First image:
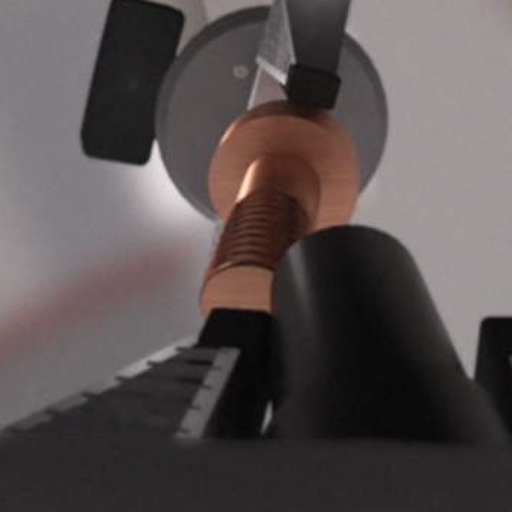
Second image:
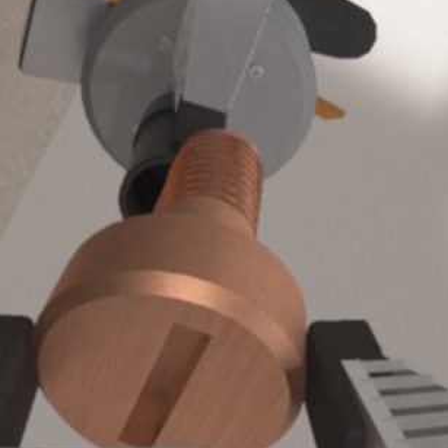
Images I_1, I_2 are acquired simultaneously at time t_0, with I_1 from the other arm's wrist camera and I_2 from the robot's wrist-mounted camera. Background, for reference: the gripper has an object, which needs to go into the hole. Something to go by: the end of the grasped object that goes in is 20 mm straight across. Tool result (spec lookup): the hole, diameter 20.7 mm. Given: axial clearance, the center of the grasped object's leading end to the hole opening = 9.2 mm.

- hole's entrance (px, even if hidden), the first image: (346,292)
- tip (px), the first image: (251,309)
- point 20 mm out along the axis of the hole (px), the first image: (335,240)
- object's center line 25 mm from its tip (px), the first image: (268,241)
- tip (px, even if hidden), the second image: (219,168)
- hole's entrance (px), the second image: (167,203)
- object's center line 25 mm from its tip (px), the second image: (204,227)
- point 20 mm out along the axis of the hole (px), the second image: (160,241)
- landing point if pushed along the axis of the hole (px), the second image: (219,153)
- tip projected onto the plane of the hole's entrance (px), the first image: (249,337)

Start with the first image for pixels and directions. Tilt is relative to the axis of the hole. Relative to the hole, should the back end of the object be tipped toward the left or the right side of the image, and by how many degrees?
Toward the left side, 7 degrees

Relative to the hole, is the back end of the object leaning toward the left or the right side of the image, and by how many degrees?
Toward the right side, 7 degrees

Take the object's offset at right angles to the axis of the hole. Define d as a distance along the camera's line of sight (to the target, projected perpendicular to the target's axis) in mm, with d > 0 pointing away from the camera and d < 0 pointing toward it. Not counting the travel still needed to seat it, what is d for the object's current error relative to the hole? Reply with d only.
7.5

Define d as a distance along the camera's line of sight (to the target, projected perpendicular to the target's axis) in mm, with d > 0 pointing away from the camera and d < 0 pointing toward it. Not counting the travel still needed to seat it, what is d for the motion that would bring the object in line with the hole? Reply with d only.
-7.5

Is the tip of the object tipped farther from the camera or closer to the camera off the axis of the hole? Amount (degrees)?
4° farther

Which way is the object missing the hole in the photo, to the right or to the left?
It's missing it to the left.

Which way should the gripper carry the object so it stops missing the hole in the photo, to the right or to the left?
It should carry it to the right.
